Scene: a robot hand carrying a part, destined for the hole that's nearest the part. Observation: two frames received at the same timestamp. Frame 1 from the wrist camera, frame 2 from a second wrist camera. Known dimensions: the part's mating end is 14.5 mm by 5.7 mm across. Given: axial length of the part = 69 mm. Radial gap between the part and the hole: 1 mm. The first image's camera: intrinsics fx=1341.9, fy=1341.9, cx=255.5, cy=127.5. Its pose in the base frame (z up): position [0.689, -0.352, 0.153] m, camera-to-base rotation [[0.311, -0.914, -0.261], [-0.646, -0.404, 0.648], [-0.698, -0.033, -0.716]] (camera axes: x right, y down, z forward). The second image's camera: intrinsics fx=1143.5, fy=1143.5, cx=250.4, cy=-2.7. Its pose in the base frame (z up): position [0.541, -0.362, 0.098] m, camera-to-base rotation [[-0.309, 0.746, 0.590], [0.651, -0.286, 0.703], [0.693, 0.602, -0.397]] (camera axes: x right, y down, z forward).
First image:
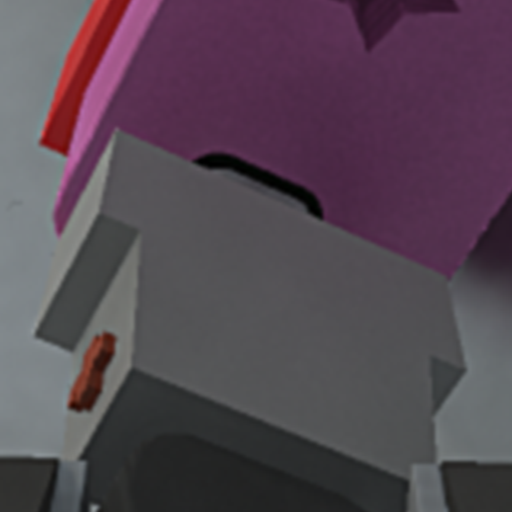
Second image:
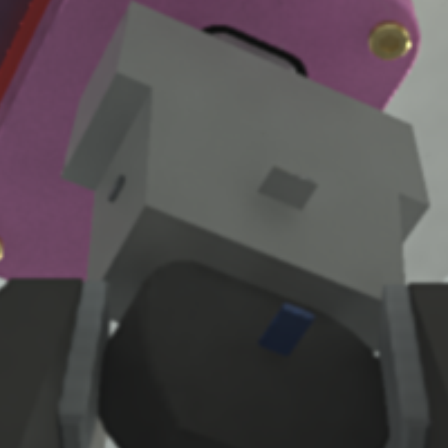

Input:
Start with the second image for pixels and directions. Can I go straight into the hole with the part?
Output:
Yes. It's lined up and straight, so push it straight in.
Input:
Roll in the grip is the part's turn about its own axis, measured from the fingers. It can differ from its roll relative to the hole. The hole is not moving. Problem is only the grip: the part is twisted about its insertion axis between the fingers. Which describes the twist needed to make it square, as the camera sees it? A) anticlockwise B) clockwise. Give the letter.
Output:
A
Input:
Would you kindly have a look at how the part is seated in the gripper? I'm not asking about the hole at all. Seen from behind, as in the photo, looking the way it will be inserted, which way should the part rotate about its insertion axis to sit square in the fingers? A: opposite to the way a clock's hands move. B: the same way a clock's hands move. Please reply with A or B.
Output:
A
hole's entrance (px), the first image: (252,200)
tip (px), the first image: (253,203)
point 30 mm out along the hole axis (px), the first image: (250,355)
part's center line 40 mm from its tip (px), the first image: (249,426)
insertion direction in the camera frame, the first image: [0.00, -0.45, 0.89]
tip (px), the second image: (247,63)
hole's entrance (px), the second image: (248,64)
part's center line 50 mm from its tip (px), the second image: (245,320)
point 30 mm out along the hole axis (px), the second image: (246,198)
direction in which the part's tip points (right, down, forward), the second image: [0.00, -0.46, 0.89]
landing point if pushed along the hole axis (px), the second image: (247,62)
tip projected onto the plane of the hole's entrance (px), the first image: (253,202)
